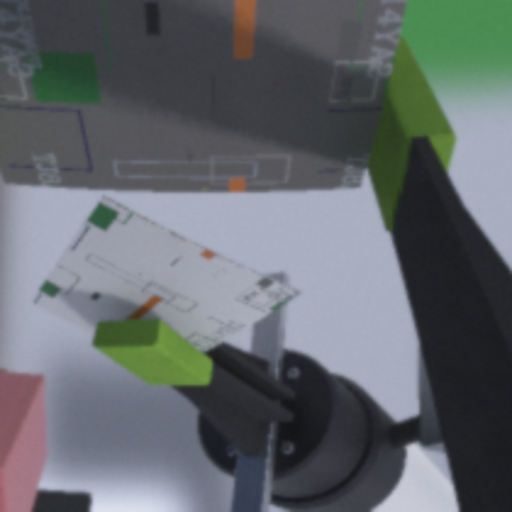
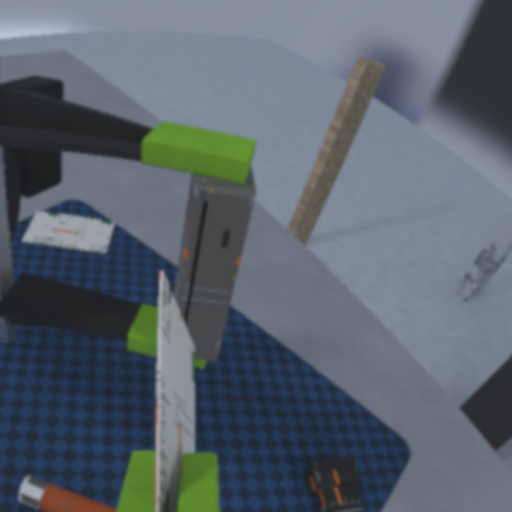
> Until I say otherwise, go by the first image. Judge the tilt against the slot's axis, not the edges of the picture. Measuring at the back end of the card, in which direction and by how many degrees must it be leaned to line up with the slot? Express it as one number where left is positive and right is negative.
-24°

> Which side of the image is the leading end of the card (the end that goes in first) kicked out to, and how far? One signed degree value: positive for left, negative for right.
-24°

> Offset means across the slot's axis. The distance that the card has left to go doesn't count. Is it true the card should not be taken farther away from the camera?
No

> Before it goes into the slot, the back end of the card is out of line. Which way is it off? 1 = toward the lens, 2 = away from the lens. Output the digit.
2

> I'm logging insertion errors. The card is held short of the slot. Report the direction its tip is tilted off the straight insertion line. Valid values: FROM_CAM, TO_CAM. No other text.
TO_CAM

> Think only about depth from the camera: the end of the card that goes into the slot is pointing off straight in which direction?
Toward the camera
